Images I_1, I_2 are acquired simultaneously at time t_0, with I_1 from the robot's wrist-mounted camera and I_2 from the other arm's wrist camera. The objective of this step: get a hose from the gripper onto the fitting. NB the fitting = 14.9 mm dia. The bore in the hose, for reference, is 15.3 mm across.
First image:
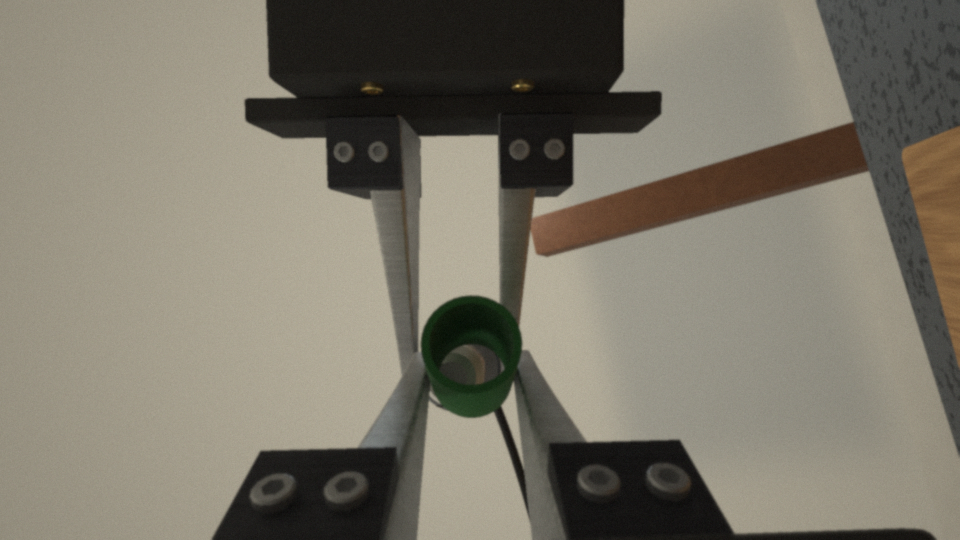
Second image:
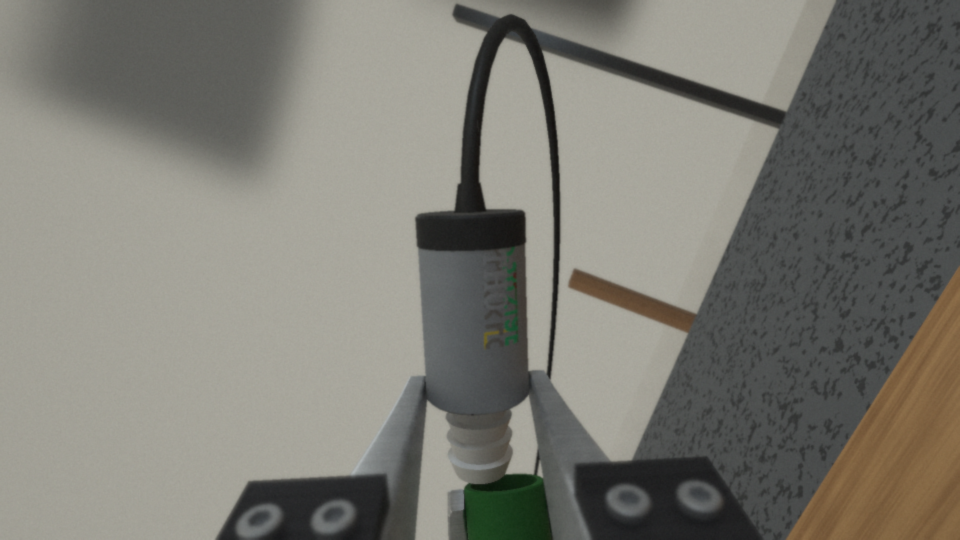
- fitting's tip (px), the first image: (451, 377)
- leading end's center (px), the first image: (472, 376)
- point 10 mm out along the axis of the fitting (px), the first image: (446, 382)
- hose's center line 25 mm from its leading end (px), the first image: (471, 345)
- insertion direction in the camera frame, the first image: [0.03, 0.08, 1.00]
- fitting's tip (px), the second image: (481, 469)
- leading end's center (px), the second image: (503, 482)
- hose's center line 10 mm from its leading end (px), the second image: (508, 529)
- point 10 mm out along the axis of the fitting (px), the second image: (482, 509)
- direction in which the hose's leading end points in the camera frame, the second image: [-0.10, -0.98, 0.17]
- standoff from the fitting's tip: 0.0032 m
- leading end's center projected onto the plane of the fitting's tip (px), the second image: (503, 469)
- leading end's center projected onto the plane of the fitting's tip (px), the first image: (472, 375)
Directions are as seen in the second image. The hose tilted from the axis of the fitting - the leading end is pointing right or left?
left
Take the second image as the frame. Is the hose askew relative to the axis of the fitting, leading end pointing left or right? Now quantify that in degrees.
left, 4 deg
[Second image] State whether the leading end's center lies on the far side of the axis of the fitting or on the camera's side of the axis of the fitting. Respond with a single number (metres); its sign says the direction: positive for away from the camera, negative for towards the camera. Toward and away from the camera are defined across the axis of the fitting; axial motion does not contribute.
-0.0004
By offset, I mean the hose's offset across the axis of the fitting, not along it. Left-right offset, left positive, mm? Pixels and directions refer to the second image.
-5.1 mm
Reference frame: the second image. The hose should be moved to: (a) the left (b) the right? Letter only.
a
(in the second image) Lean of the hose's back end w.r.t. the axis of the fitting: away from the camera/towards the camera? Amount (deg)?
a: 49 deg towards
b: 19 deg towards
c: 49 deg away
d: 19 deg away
b
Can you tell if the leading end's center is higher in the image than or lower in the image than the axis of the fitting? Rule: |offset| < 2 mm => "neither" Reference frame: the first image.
neither
